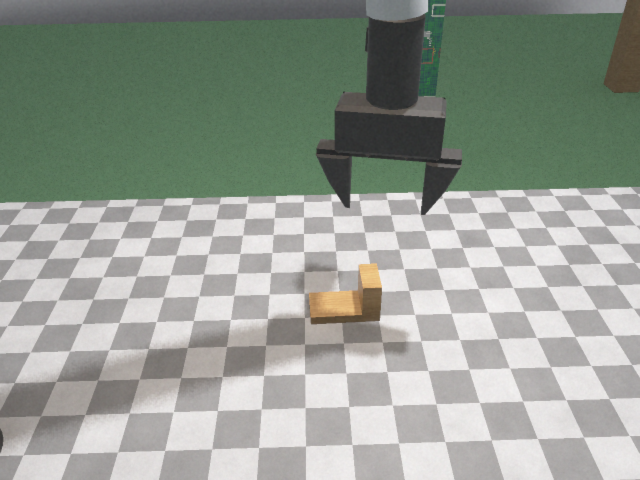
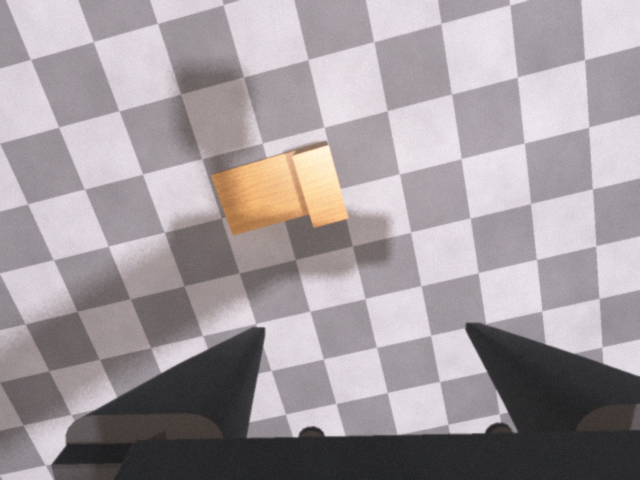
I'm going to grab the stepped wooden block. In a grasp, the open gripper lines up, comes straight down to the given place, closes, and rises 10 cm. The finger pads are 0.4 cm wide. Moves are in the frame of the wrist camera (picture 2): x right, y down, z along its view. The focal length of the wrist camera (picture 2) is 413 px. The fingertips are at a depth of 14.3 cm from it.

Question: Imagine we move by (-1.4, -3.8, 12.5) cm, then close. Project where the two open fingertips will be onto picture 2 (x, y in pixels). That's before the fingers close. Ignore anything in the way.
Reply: (269, 229) and (376, 227)

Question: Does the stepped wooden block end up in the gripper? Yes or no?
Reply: No

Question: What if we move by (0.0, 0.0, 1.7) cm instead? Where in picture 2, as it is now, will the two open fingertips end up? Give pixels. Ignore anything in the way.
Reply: (271, 321) and (450, 317)

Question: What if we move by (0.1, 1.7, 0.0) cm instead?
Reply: (269, 379) and (469, 375)
